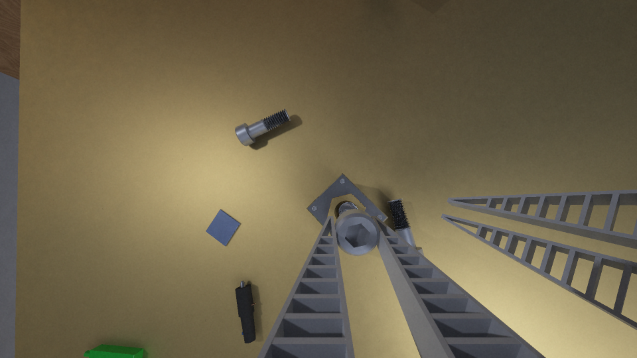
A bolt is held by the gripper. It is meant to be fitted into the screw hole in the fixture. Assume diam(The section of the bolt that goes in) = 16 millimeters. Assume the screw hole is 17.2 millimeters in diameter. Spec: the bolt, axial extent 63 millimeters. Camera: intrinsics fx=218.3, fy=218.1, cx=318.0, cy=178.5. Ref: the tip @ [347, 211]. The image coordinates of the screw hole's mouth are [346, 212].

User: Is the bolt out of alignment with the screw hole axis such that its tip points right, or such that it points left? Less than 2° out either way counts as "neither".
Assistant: left
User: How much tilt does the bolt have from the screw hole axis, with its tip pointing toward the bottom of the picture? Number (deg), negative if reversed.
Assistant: -14
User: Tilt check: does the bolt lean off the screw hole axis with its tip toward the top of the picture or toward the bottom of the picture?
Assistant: up
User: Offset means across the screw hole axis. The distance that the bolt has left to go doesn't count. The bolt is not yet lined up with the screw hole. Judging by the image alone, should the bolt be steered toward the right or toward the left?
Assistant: Toward the left
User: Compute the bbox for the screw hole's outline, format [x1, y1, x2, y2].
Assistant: [336, 202, 356, 222]
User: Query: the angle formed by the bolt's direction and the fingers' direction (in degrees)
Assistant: 14°
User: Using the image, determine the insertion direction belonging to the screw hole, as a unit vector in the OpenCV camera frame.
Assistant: [0.13, 0.17, 0.98]
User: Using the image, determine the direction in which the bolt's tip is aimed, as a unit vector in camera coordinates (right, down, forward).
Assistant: [0.05, -0.07, 1.00]
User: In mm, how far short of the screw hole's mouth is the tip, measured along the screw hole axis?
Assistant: Unclear from nearly end-on: roughly 0 to 7 mm. A side view would help.
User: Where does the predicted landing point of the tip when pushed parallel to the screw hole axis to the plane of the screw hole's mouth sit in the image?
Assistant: [347, 211]
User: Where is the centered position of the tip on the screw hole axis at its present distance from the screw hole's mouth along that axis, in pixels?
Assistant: [346, 212]
